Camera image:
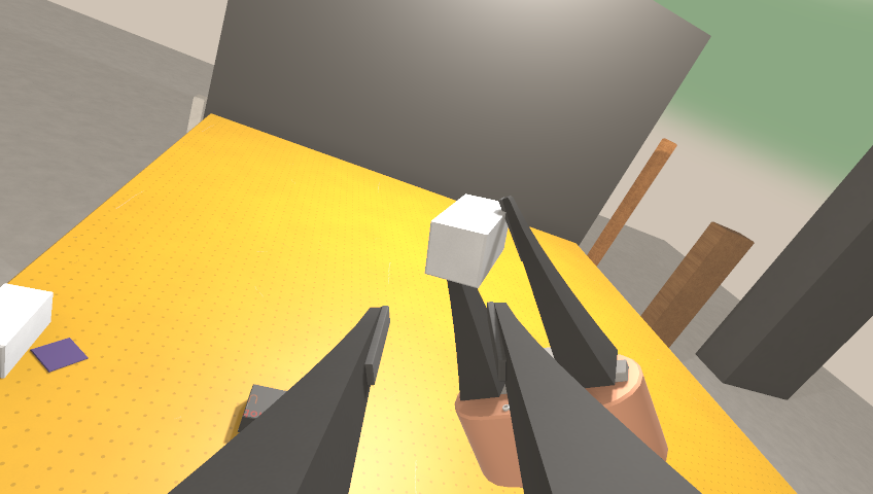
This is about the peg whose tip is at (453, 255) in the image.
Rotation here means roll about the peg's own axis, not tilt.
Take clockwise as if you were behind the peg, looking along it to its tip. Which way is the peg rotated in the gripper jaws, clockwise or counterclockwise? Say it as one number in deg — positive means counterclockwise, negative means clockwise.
31

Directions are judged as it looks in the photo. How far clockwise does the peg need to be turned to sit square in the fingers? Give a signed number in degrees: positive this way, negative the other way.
-31
